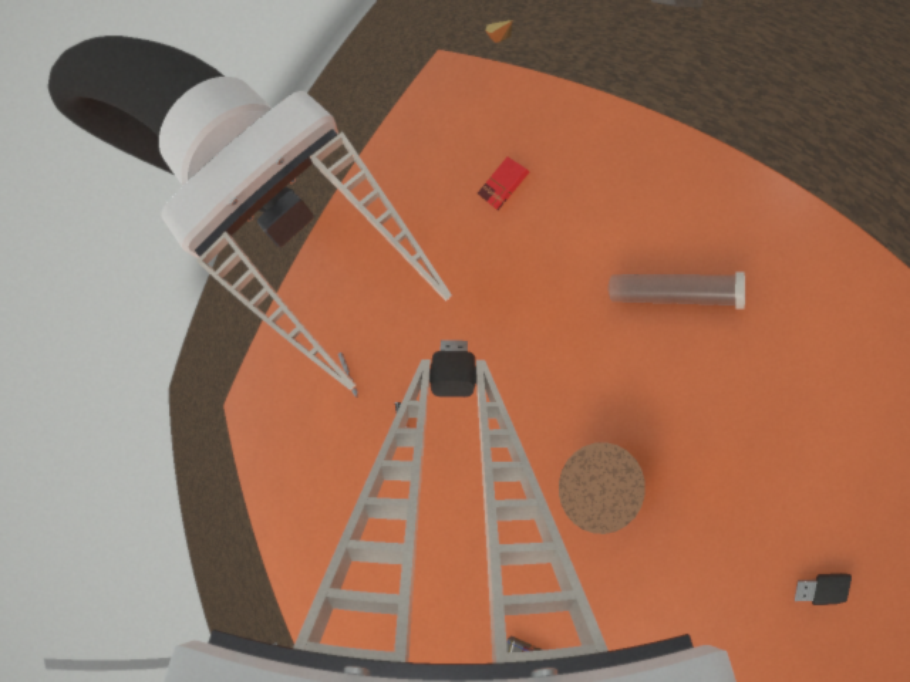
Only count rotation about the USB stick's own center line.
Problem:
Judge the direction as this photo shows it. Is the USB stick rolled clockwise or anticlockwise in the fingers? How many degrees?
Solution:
0 deg
